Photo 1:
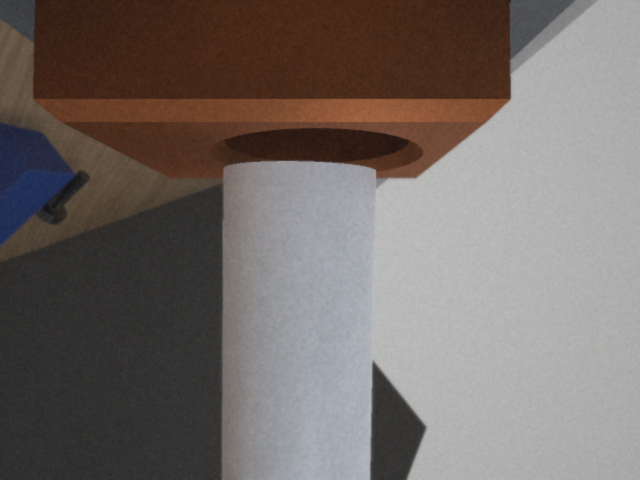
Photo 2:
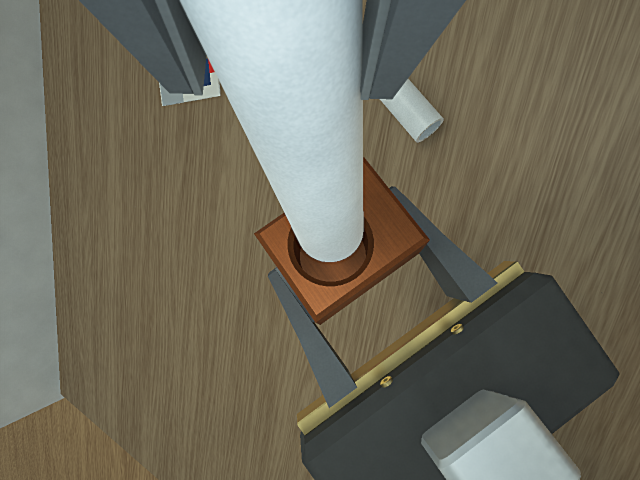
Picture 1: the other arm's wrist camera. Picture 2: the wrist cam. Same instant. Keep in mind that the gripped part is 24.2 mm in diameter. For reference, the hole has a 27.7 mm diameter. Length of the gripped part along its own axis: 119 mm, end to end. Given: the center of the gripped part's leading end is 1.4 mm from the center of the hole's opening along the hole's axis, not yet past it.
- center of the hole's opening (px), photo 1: [316, 157]
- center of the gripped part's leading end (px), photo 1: [300, 171]
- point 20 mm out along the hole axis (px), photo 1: [316, 289]
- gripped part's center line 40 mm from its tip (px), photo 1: [297, 415]
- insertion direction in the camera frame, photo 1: [0.00, -1.00, 0.03]
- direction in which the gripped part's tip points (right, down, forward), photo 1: [0.02, -1.00, -0.04]
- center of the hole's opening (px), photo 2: [330, 243]
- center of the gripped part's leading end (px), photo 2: [330, 229]
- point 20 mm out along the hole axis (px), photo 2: [328, 230]
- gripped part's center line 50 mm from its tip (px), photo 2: [316, 170]
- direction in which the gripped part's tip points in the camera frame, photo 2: [0.09, 0.28, 0.95]
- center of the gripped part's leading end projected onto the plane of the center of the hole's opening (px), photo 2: [330, 230]
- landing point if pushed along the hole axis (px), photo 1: [300, 162]
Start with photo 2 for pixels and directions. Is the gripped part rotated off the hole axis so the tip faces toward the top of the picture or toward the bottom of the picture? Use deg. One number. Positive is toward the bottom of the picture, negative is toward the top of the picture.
4
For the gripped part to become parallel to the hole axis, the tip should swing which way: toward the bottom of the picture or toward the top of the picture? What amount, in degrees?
up, 4 deg
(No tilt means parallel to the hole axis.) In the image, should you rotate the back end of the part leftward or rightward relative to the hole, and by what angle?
Rightward, 2°
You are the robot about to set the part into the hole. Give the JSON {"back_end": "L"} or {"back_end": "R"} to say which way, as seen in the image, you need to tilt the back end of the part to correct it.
{"back_end": "R"}
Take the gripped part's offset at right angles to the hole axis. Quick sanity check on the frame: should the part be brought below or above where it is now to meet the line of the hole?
Below
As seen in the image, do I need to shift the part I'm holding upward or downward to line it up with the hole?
downward
